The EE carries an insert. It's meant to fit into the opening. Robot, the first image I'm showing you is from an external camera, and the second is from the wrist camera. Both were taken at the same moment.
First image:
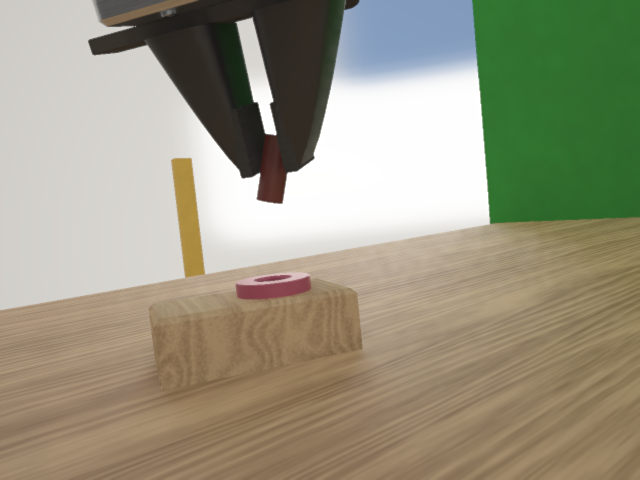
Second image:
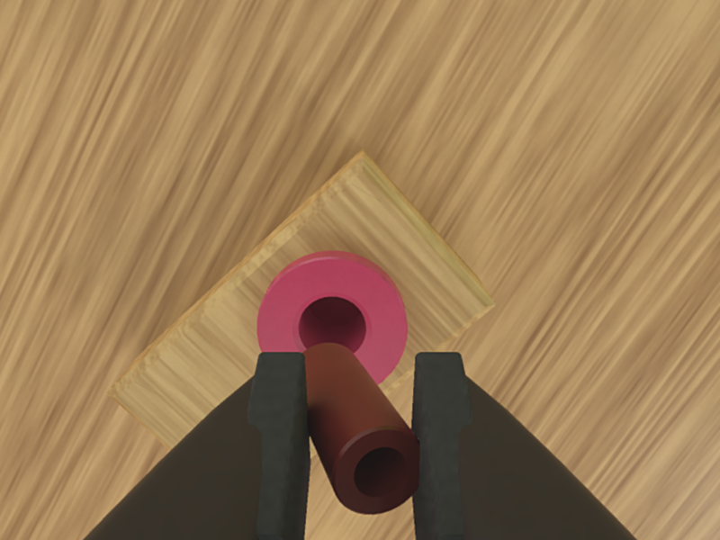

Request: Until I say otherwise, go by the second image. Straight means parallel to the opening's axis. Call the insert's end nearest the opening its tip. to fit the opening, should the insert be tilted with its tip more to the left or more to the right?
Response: right
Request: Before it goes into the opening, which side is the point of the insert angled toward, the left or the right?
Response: It's angled toward the left.
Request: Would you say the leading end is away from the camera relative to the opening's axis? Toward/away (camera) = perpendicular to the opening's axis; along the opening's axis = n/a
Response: No
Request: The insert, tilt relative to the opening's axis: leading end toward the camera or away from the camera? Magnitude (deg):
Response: 2° away
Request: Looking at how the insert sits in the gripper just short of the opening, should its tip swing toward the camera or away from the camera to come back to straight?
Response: Its tip should swing 2° toward the camera.
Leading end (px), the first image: (269, 201)
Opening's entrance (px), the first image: (272, 278)
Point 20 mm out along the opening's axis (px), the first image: (267, 227)
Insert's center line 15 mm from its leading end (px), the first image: (275, 163)
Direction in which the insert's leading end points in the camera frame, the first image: [-0.16, 0.97, 0.17]
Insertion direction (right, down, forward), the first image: [0.10, 0.99, 0.07]
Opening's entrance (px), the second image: (332, 330)
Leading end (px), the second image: (325, 377)
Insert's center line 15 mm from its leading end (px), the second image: (353, 425)
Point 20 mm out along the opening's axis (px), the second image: (327, 372)
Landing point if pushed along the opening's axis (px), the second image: (333, 312)
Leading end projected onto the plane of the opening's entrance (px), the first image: (277, 276)
